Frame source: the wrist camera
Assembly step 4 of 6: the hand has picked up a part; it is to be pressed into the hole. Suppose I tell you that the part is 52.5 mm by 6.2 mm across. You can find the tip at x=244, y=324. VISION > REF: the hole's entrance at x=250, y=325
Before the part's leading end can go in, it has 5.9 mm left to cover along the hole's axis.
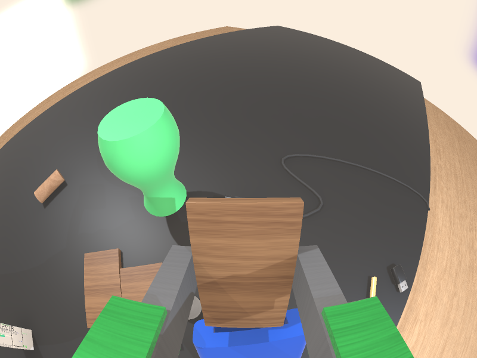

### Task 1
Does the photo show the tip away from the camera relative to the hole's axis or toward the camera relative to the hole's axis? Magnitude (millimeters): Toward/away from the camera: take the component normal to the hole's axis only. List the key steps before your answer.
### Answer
Tip at x=244, y=324, hole at x=250, y=325
Gap along the axis ≈ 5.9 mm
Pushed straight in, it lands at x=244, y=328
Its miss has a component of 2.7 px toward the camera
Scale that way ≈ 1.09 px/mm
Offset = 2.7 / 1.09 = 2.5 mm
=> 2.5 mm toward
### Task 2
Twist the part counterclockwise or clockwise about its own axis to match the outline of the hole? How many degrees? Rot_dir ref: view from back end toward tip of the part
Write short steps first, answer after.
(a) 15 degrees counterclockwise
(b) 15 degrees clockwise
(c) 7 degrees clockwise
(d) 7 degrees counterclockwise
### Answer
Across its tip, its midline runs from x=206, y=322 to x=282, y=323
Matched to the hole, that would run from x=205, y=326 to x=281, y=319
So it's rolled about 7° clockwise
=> d
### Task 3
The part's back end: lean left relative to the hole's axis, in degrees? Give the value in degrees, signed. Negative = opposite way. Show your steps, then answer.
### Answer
Tip at x=244, y=324
50 mm back along its center line: x=244, y=273
If it were straight, that would be at x=240, y=272
The difference has a component of 4.0 px right
At about 1.87 px/mm, that's 4.0 / 1.87 = 2.1 mm
Its back end leans asin(2.1 / 50) = 2° that way, so its tip points left
=> -2
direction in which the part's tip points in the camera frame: [0.01, 0.97, 0.26]
